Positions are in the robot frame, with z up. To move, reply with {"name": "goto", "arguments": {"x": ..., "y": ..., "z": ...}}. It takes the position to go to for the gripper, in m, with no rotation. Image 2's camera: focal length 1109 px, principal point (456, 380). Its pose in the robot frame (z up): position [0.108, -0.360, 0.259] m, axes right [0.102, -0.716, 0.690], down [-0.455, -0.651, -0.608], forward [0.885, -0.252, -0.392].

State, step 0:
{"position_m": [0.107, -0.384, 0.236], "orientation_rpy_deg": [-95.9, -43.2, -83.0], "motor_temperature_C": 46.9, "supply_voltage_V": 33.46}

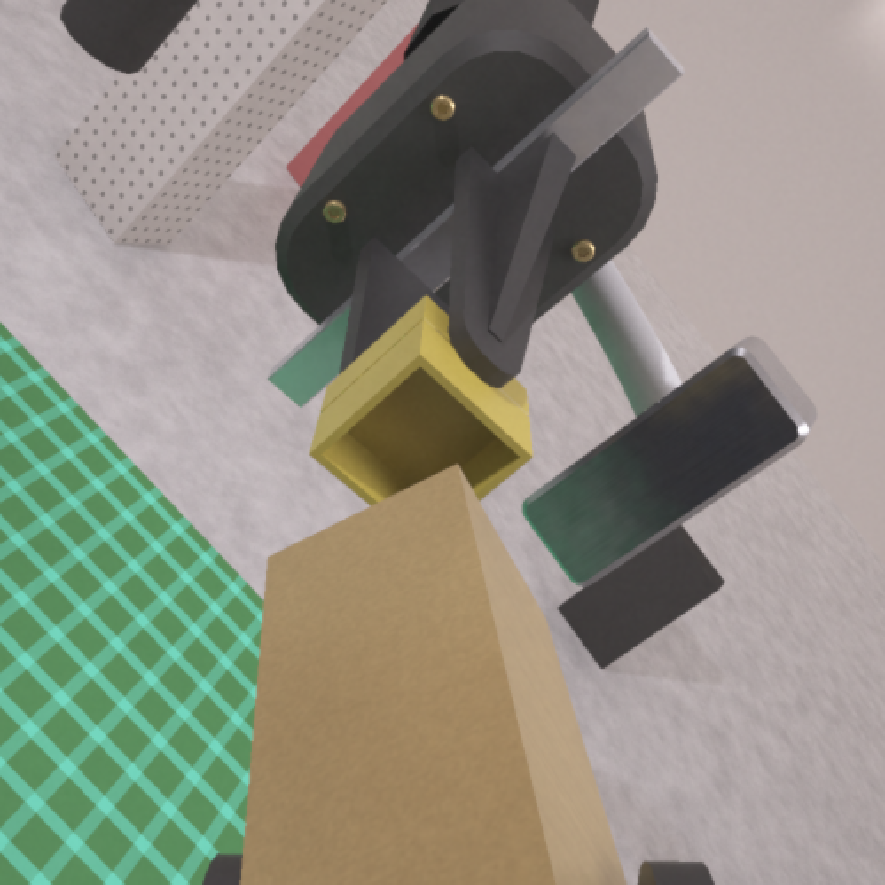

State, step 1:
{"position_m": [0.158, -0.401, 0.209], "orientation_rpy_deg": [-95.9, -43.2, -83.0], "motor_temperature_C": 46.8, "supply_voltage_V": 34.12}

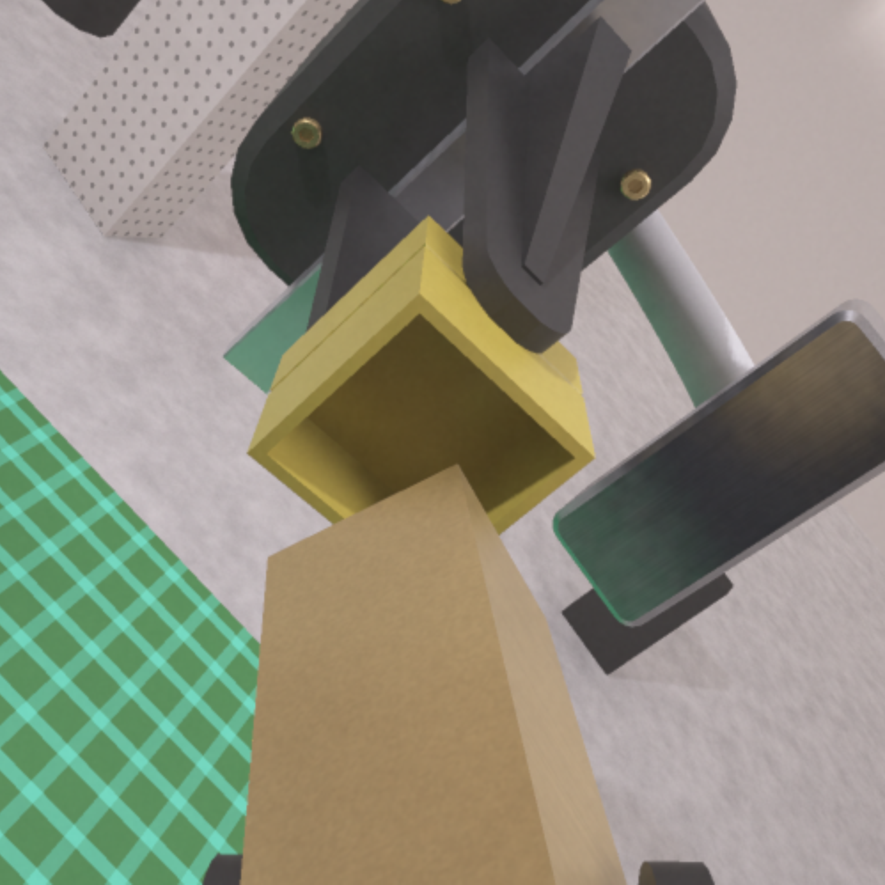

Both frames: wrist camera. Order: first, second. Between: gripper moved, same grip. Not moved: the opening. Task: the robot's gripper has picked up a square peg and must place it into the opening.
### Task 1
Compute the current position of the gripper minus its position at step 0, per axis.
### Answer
[0.051, -0.017, -0.027]
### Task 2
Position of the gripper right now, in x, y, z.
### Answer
[0.158, -0.401, 0.209]
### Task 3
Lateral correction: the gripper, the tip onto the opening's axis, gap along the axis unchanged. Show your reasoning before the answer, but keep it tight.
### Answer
Now at [0.158, -0.401, 0.209]
Move by [0.000, 0.004, 0.005]
x: 0.158 + 0.000 = 0.158
y: -0.401 + 0.004 = -0.397
z: 0.209 + 0.005 = 0.214
Answer: {"name": "goto", "arguments": {"x": 0.158, "y": -0.397, "z": 0.214}}
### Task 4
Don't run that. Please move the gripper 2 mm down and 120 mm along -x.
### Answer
{"name": "goto", "arguments": {"x": 0.038, "y": -0.401, "z": 0.207}}
